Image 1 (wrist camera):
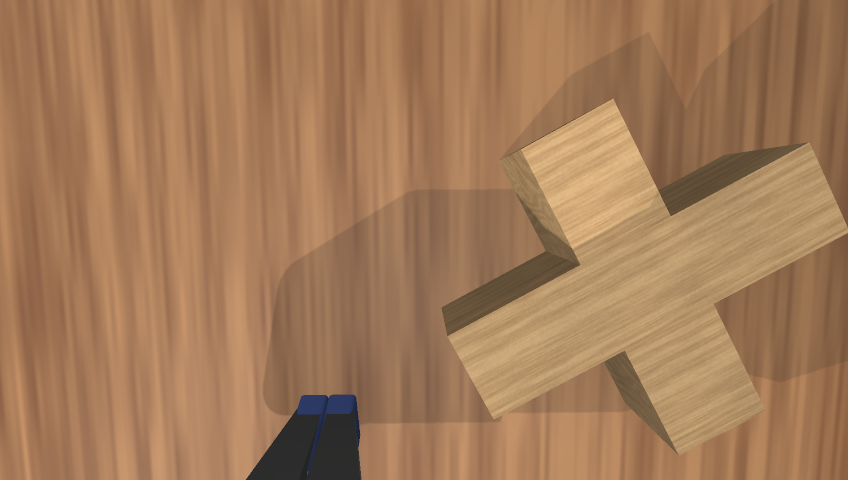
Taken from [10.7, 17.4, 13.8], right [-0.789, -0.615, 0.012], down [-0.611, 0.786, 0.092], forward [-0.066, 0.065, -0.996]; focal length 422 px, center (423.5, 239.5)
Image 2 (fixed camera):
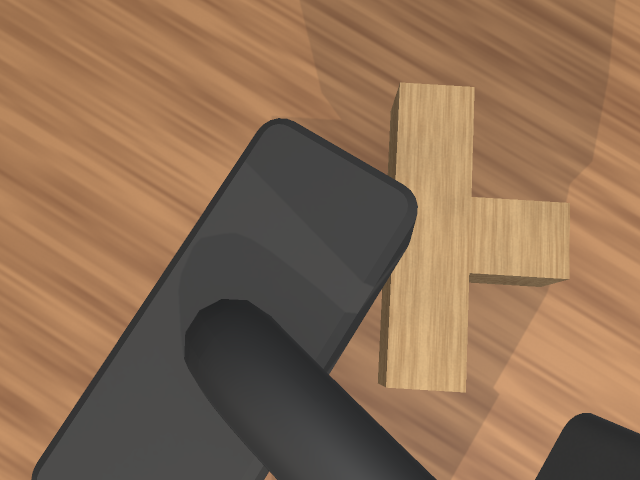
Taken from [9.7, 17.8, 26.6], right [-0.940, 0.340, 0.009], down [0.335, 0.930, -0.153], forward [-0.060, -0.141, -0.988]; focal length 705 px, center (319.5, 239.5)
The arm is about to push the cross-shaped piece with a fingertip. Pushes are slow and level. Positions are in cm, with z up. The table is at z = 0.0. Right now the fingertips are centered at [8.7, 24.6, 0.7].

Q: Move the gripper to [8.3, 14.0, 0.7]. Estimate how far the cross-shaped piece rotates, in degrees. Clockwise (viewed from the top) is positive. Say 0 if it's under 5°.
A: 41

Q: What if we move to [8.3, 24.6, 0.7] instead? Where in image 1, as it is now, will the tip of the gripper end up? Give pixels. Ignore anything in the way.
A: [341, 422]
